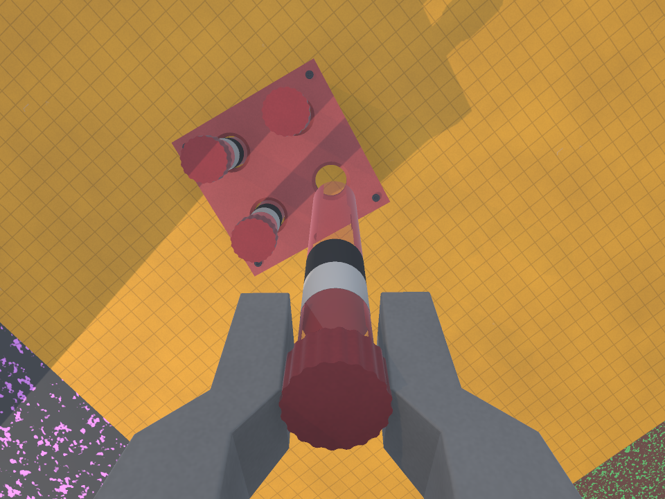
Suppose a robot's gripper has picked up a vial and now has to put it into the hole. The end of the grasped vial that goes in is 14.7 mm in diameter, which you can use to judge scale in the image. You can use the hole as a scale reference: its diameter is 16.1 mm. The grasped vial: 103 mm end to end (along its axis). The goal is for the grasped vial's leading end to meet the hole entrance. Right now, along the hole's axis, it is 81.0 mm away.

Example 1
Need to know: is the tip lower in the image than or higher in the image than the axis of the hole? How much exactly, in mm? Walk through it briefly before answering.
Tip at (334, 200), hole at (331, 181)
Gap along the axis ≈ 81.0 mm
Pushed straight in, it lands at (331, 178)
Its miss has a component of 3.1 px up in the image
Scale that way ≈ 1.99 px/mm
Offset = 3.1 / 1.99 = 1.6 mm
Final answer: Higher, 1.6 mm

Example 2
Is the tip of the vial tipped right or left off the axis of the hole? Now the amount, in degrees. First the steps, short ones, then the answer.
Tip at (334, 200)
50 mm back along its center line: (334, 263)
If it were straight, that would be at (338, 228)
The difference has a component of 3.4 px left
At about 3.92 px/mm, that's 3.4 / 3.92 = 0.9 mm
Its rear end leans asin(0.9 / 50) = 1° that way, so its tip points right
Final answer: Right, 1°

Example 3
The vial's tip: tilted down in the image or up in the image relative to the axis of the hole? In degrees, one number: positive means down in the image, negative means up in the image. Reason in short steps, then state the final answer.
Tip at (334, 200)
50 mm back along its center line: (334, 263)
If it were straight, that would be at (338, 228)
The difference has a component of 35.3 px down in the image
At about 3.82 px/mm, that's 35.3 / 3.82 = 9.2 mm
Its rear end leans asin(9.2 / 50) = 11° that way, so its tip points up in the image
Final answer: -11
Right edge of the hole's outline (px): (347, 181)
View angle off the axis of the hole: 6°
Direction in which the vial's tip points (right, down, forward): [0.00, -0.41, 0.91]
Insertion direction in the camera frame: [-0.02, -0.24, 0.97]
